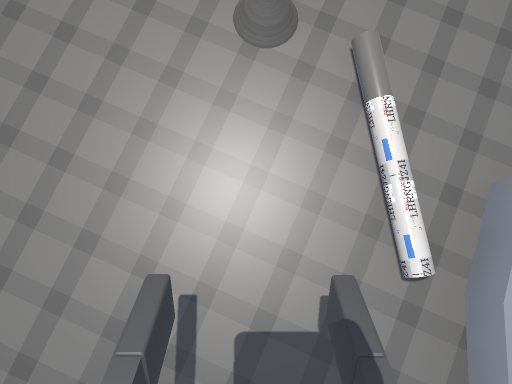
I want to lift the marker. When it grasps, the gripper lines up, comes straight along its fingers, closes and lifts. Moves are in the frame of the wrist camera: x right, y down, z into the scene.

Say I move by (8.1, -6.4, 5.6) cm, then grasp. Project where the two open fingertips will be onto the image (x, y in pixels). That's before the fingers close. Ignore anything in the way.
(343, 150) and (452, 151)

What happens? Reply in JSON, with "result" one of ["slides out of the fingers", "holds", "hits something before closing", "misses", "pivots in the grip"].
{"result": "holds"}

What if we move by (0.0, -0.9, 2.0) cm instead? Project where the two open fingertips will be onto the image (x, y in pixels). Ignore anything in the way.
(183, 263) and (319, 264)

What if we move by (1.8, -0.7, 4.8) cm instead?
(229, 255) and (343, 256)

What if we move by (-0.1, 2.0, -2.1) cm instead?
(154, 375) and (337, 376)

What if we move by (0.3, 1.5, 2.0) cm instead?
(190, 315) and (325, 316)
